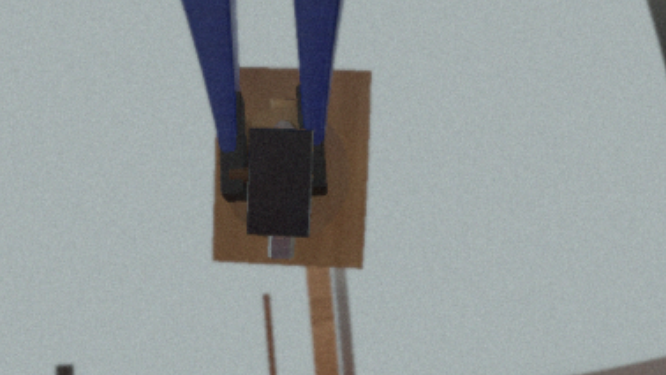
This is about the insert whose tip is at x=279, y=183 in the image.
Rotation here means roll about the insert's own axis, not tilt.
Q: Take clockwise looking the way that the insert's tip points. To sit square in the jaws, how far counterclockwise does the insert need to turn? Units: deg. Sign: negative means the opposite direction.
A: -6
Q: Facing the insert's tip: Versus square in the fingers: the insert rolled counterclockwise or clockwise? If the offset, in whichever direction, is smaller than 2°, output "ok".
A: clockwise
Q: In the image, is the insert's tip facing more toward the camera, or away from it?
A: toward
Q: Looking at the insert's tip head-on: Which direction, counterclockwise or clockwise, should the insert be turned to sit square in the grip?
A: counterclockwise
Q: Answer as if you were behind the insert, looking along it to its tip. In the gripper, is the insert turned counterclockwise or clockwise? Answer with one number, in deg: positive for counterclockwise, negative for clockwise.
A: 6
